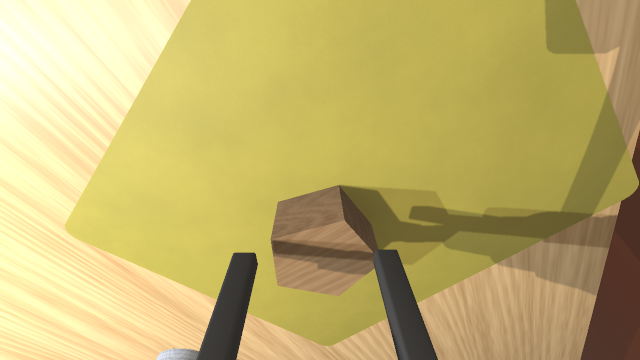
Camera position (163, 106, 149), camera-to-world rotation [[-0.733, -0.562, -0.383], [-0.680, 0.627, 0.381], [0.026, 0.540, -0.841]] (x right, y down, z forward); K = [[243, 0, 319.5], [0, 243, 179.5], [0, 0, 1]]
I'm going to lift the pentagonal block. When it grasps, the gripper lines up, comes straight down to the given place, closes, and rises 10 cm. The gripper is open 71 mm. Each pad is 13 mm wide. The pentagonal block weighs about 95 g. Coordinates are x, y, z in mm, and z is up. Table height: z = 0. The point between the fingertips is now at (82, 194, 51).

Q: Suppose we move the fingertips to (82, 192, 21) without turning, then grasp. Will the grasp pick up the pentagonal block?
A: Yes

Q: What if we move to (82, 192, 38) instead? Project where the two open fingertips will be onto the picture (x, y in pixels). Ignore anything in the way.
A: (262, 242) and (372, 240)

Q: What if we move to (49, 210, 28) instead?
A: (286, 264) and (379, 262)
